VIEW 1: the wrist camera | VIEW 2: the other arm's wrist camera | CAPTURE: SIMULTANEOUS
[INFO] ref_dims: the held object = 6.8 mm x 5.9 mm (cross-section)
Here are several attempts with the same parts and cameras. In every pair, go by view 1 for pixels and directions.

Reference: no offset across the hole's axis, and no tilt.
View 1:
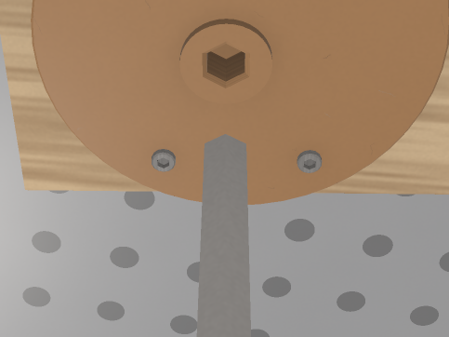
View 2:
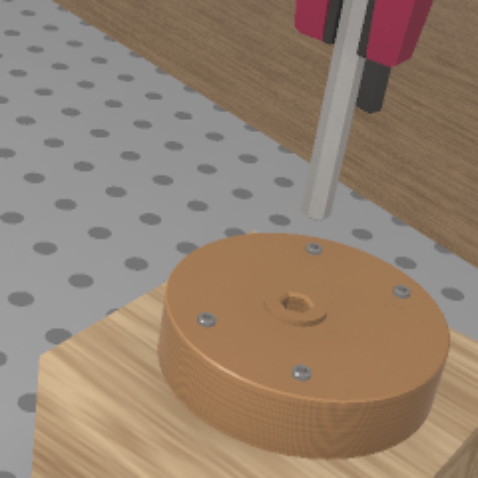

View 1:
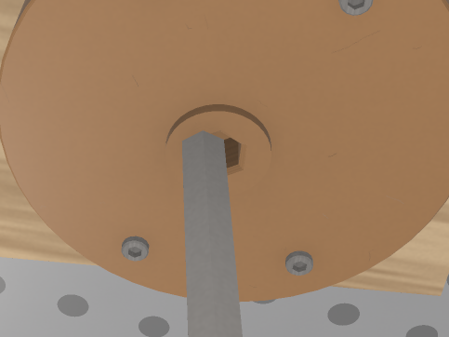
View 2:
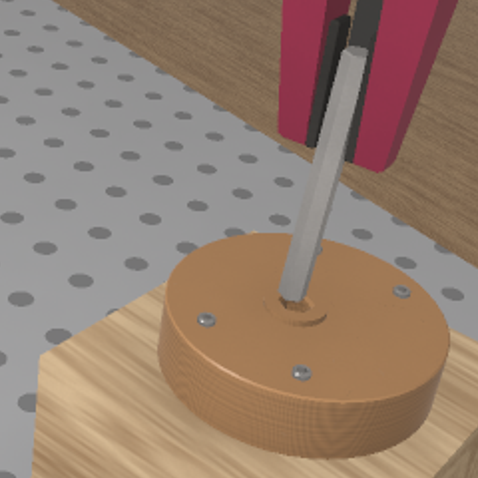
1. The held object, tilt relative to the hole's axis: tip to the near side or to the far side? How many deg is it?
1 degree to the near side
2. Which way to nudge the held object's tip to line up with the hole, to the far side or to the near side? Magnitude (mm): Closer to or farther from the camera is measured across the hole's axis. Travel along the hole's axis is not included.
1 mm to the far side
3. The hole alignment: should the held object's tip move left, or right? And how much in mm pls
2 mm right
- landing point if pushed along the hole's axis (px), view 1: (202, 146)
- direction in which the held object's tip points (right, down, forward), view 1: [-0.02, -0.60, 0.80]

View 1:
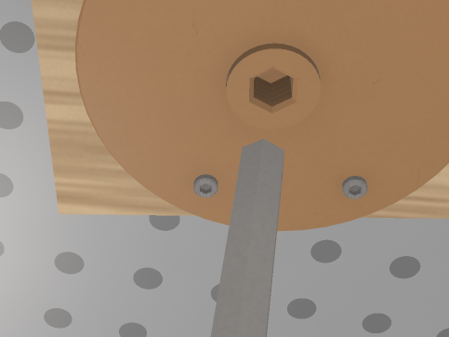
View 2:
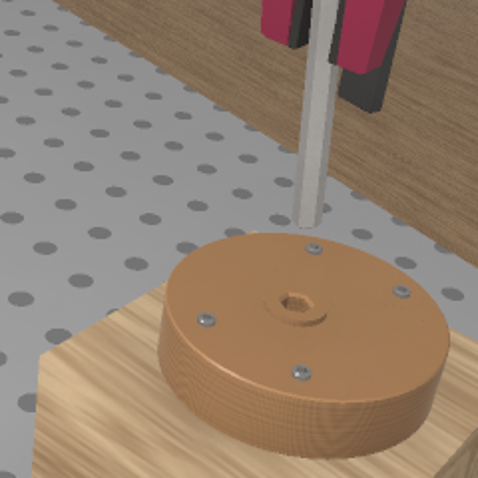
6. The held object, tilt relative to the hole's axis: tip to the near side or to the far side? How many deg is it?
1 degree to the far side
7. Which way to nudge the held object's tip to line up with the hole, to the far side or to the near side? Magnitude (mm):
1 mm to the far side
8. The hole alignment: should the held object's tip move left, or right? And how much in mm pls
2 mm right
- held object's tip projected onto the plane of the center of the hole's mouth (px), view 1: (259, 83)
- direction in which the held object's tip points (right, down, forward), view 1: [0.15, -0.57, 0.81]

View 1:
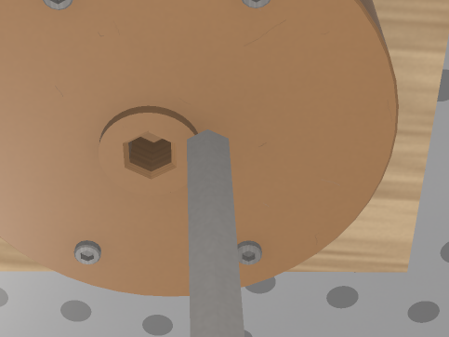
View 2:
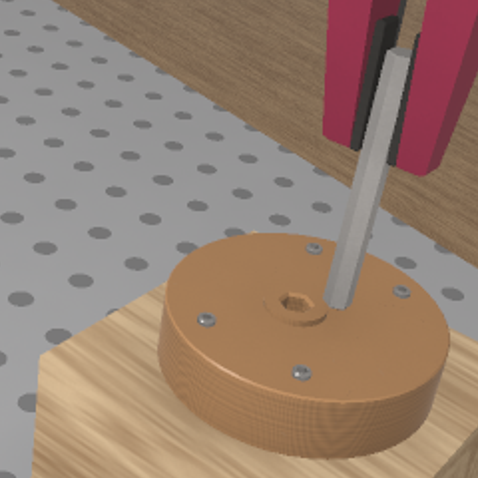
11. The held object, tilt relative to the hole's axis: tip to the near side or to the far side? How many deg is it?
1 degree to the near side
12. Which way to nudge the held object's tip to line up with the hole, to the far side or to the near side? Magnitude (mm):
4 mm to the far side
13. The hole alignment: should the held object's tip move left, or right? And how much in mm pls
8 mm left
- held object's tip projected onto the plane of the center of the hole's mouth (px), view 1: (207, 135)
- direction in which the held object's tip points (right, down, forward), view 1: [0.00, -0.60, 0.80]
